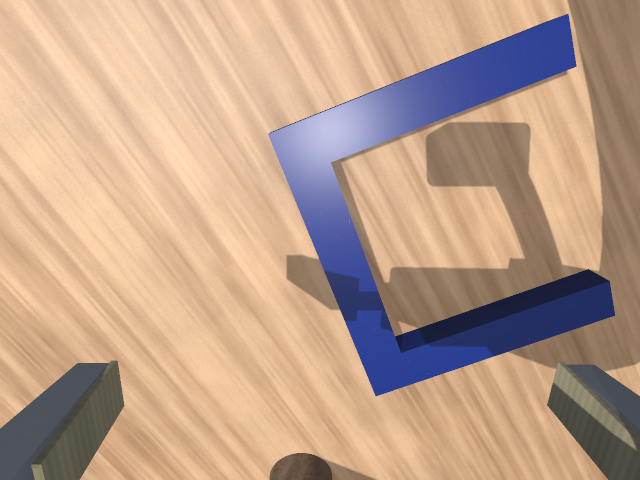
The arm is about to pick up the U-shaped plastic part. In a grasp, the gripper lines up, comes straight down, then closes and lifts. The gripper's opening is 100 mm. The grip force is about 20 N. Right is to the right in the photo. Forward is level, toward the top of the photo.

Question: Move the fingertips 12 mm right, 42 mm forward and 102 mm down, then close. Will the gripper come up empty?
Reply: No
